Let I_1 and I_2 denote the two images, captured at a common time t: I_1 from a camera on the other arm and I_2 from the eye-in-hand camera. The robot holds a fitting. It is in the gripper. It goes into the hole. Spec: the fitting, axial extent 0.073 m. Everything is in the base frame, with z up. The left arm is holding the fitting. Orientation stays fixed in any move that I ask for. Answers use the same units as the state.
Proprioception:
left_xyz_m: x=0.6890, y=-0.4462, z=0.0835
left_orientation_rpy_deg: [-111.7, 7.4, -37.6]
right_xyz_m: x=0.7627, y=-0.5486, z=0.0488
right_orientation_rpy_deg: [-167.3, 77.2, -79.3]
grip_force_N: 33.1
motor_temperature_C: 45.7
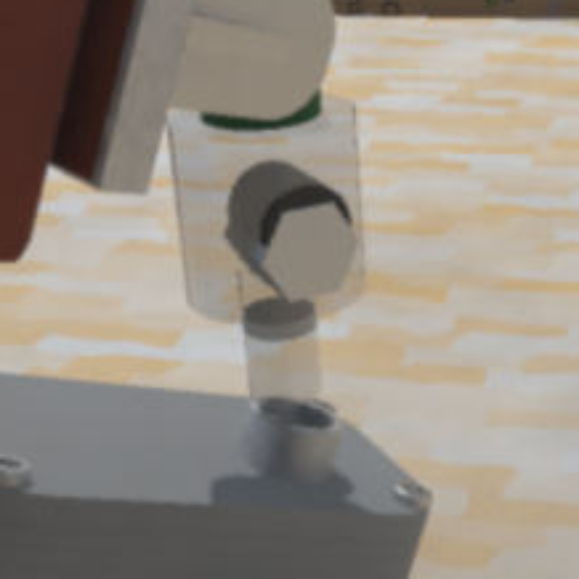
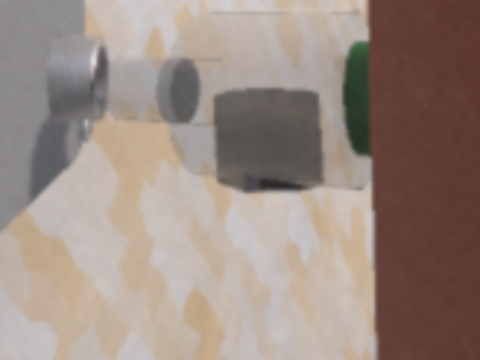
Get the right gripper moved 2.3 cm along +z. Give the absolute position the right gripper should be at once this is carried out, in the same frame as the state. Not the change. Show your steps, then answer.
Now at x=0.7627, y=-0.5486, z=0.0488
Move by x=0.0000, y=0.0000, z=0.0230
x: 0.7627 + 0.0000 = 0.7627
y: -0.5486 + 0.0000 = -0.5486
z: 0.0488 + 0.0230 = 0.0718
So: x=0.7627, y=-0.5486, z=0.0718
